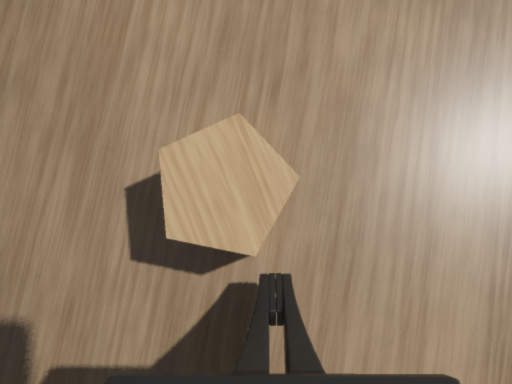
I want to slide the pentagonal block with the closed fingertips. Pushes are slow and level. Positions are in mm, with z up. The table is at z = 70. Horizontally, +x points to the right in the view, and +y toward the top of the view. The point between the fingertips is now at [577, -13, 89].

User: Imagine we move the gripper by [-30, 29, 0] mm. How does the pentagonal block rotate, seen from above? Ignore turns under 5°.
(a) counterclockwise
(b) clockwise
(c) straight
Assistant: b

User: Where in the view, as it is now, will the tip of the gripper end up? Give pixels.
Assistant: [201, 207]

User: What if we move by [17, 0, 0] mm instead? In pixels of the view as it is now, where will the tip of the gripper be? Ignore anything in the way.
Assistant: [319, 280]
